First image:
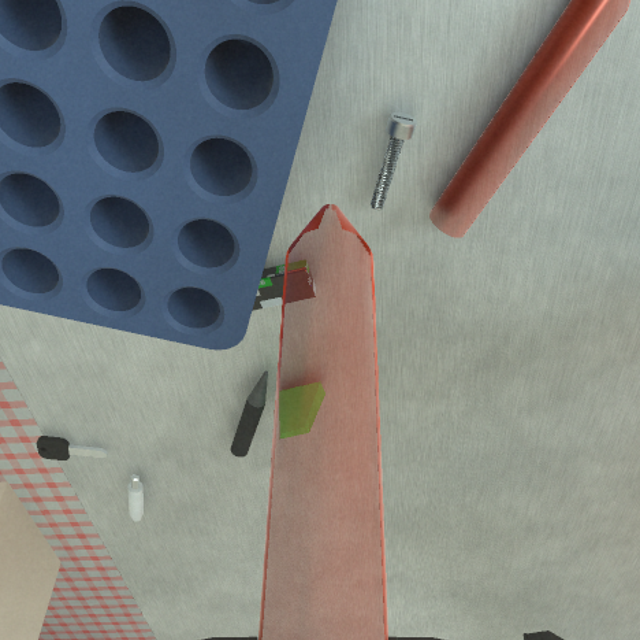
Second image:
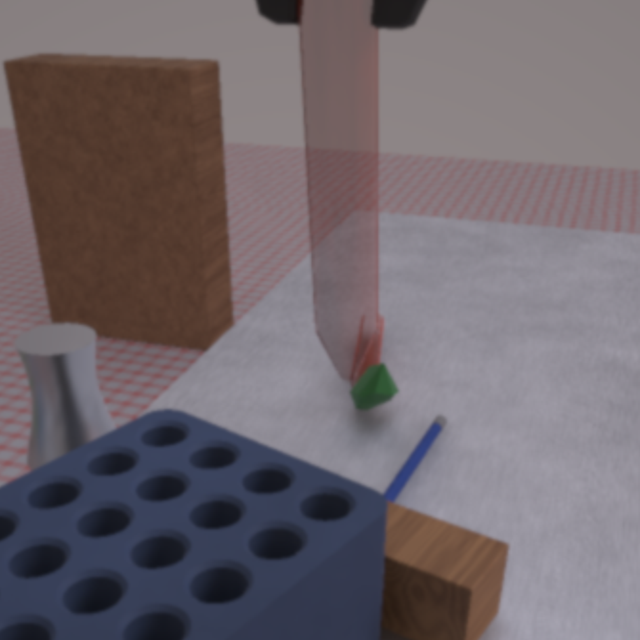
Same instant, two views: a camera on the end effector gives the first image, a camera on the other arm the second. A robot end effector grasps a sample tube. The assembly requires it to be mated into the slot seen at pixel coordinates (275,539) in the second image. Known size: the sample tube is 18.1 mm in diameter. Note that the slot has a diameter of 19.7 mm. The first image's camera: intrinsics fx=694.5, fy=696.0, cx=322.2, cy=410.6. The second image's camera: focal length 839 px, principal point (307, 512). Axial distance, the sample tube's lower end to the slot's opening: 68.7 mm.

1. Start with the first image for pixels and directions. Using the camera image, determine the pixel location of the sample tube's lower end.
(330, 212)
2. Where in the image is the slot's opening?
(238, 78)
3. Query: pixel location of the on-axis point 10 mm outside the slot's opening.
(235, 93)
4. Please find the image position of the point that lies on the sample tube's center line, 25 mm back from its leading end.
(328, 293)
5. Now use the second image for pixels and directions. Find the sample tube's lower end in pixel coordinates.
(347, 376)
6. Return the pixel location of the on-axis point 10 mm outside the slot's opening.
(274, 516)
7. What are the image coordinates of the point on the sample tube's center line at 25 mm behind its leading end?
(345, 300)
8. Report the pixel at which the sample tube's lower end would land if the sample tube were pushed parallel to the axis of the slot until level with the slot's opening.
(343, 557)
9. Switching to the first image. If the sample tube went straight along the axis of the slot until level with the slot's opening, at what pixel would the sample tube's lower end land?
(330, 81)
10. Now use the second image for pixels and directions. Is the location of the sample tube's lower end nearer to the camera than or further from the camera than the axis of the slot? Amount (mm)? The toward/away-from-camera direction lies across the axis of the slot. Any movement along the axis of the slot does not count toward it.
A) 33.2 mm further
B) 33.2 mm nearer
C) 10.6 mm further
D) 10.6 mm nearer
D
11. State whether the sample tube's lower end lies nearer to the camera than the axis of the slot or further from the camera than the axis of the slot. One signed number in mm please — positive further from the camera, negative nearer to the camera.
-10.6
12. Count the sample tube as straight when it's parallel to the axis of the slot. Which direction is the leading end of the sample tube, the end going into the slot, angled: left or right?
right
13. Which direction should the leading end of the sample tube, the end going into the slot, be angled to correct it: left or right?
left
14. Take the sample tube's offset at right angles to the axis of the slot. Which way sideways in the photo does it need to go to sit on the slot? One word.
left
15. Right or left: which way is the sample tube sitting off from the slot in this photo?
right
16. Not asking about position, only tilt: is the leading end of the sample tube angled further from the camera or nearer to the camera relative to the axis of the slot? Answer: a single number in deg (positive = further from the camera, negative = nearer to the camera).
+6
